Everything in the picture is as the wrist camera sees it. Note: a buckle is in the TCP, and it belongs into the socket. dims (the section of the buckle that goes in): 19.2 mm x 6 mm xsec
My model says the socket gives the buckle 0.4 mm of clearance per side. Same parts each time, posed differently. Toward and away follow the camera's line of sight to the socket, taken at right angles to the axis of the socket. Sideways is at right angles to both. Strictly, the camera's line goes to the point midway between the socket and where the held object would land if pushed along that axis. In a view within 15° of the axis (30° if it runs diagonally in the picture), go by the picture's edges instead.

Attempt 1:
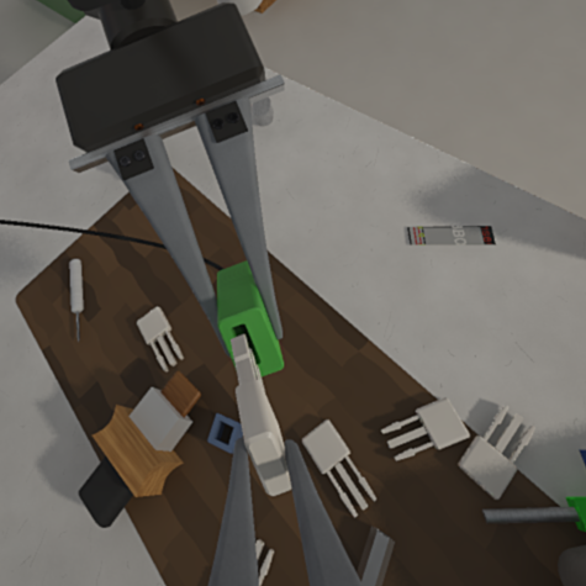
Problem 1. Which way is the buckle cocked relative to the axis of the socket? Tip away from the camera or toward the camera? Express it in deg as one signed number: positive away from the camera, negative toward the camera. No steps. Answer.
-5.9

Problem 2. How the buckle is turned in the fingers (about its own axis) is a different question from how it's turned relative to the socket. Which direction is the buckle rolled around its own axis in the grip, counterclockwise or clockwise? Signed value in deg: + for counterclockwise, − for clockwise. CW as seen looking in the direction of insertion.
+22.7

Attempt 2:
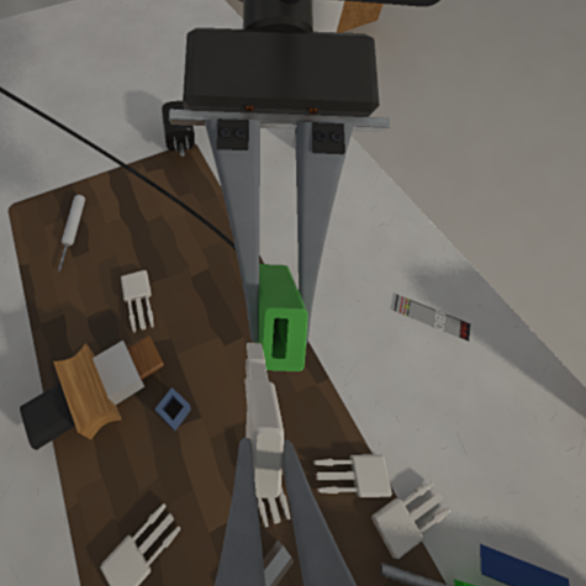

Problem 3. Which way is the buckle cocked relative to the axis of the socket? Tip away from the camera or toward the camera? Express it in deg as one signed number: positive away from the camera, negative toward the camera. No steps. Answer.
0.0

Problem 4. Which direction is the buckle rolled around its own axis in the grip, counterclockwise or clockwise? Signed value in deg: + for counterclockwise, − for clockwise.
0.0

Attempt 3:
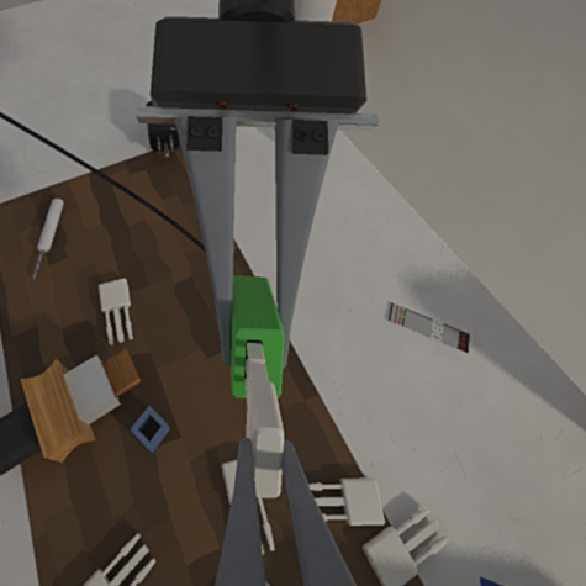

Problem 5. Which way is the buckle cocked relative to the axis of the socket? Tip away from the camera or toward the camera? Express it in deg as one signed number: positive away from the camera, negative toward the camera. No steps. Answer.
0.0

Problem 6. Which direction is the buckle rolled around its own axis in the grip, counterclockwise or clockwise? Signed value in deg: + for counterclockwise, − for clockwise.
0.0

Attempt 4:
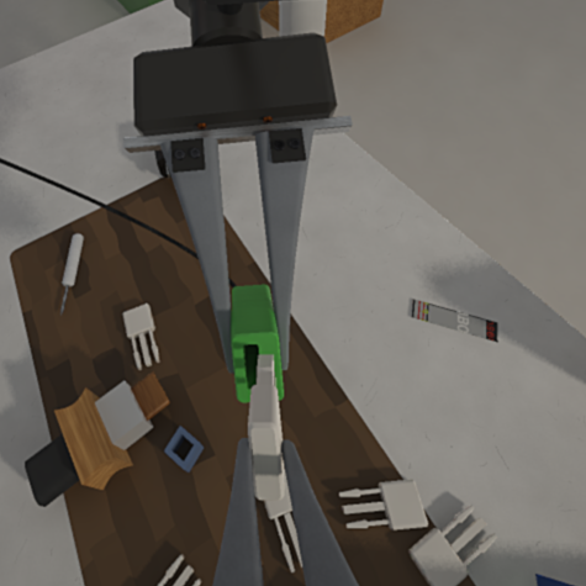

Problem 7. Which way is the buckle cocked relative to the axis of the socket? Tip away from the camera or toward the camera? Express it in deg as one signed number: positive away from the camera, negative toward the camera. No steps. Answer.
+4.9

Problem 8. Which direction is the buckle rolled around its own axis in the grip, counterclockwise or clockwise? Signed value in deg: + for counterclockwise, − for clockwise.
+7.8

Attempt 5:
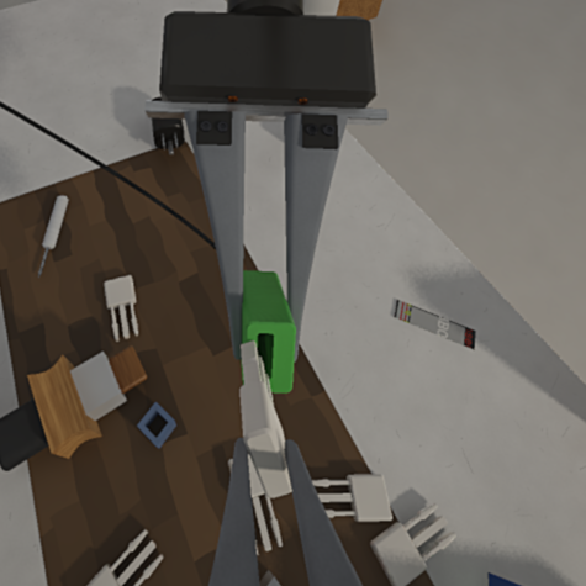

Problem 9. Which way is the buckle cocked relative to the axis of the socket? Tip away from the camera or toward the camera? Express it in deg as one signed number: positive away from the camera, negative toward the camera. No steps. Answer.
-1.1

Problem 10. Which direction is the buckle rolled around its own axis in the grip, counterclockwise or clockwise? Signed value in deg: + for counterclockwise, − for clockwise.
+22.1

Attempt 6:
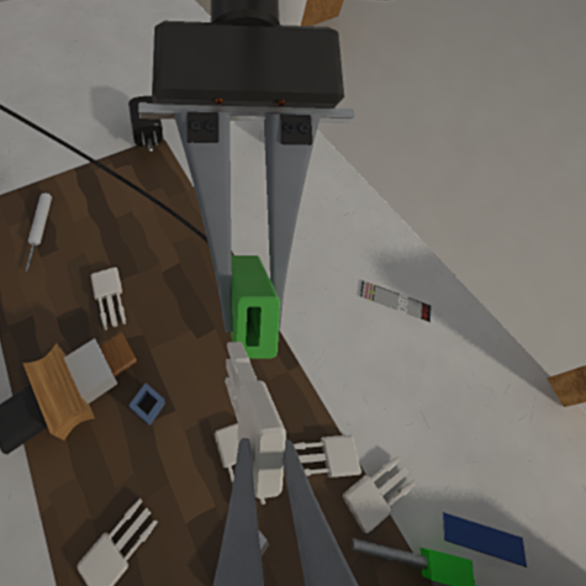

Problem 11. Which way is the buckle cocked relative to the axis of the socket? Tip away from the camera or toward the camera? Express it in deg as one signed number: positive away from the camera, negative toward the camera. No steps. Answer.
-2.1

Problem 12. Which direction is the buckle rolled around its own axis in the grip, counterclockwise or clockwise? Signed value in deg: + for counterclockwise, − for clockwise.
-0.1

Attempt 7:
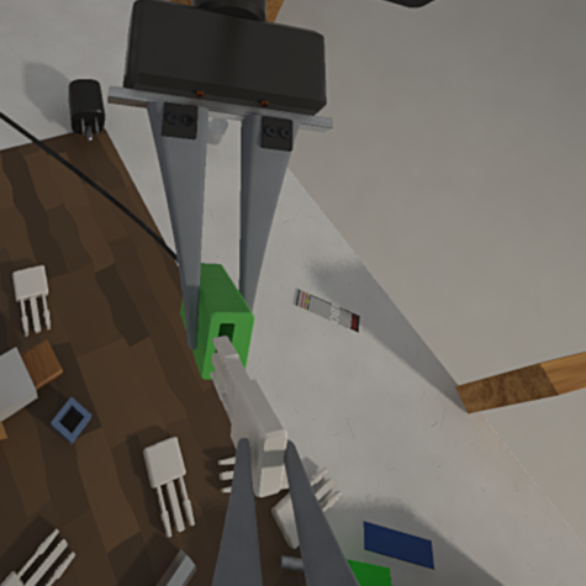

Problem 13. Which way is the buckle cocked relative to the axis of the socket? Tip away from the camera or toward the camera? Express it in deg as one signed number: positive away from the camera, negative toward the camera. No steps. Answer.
-5.6

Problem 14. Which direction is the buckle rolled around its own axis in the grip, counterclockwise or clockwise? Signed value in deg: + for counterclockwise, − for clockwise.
-1.4
